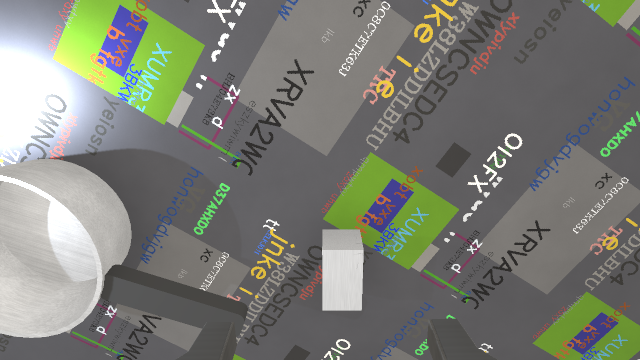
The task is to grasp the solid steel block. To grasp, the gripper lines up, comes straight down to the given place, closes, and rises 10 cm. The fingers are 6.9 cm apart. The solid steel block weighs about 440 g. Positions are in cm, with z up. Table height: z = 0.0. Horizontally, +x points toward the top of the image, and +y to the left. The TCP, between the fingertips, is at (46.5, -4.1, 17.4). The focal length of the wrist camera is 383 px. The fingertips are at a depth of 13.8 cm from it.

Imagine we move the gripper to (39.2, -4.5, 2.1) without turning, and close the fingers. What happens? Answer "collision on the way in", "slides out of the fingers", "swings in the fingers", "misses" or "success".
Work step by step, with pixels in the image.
Open fingertips: (289, 271) and (375, 269)
Their height above the table: 2.1 cm
Way in: clear.
The fingers overlap it by 1.3 cm from their tips.
Width at the pads: 3.0 cm
Once gripped, the pads press on it head-on.
Weight: about 440 g
Center of mass: (341, 269), 0.1 cm horizontally from the middle of where it's gripped
The pads can hold that.
Answer: success
